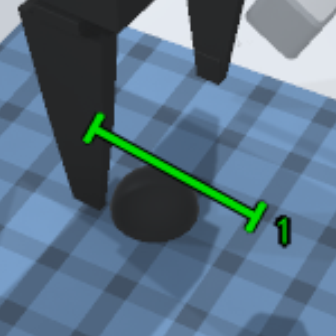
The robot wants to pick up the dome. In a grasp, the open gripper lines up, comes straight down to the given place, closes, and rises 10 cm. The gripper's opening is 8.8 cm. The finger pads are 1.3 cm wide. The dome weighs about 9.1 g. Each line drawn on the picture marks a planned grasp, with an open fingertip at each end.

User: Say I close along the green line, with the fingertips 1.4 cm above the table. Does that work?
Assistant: No
